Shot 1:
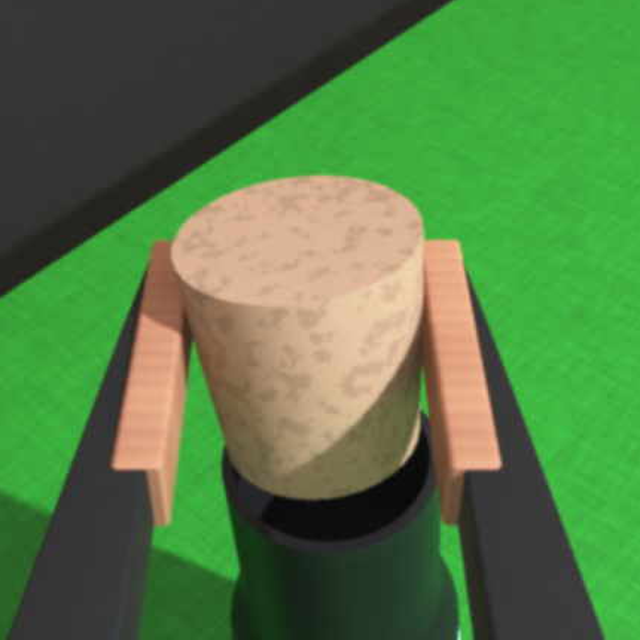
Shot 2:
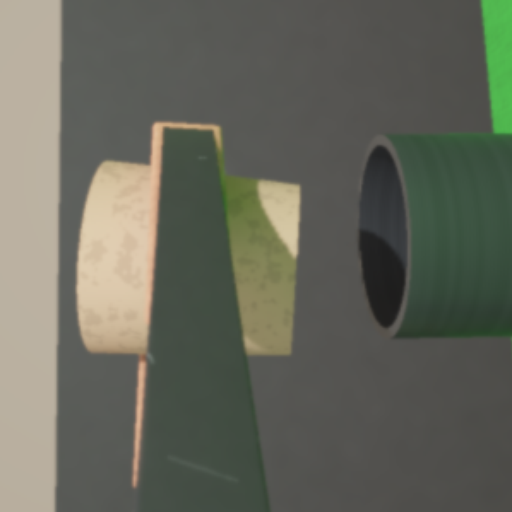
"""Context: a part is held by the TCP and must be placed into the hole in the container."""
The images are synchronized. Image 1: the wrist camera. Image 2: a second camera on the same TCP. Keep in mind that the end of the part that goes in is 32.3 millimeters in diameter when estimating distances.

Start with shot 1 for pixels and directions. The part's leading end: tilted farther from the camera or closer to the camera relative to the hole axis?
Closer
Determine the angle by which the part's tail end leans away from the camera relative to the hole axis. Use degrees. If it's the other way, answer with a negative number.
10
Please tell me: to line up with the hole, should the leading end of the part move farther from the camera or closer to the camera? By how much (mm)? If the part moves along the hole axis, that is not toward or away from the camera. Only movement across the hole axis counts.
Farther, 8 mm
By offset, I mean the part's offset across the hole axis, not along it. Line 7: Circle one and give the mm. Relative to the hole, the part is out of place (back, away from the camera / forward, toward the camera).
Forward, toward the camera, 8 mm
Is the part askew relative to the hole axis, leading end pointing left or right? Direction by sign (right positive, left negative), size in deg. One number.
2
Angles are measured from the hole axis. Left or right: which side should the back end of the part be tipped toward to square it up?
Right
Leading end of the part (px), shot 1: (322, 428)
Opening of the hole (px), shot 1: (330, 455)
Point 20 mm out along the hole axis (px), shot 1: (323, 373)
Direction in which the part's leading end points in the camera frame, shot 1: [0.11, 0.87, 0.48]
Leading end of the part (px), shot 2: (295, 269)
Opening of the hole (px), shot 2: (380, 235)
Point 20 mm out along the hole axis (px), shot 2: (270, 237)
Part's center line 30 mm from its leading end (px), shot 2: (125, 257)
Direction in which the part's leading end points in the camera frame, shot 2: [0.99, 0.06, -0.14]
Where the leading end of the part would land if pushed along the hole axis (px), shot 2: (390, 267)
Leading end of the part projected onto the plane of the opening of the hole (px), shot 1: (328, 495)
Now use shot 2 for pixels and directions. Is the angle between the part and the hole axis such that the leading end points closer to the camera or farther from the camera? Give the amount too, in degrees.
Closer, 9°
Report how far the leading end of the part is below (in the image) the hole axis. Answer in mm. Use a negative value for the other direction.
6
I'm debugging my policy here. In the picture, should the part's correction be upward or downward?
Upward
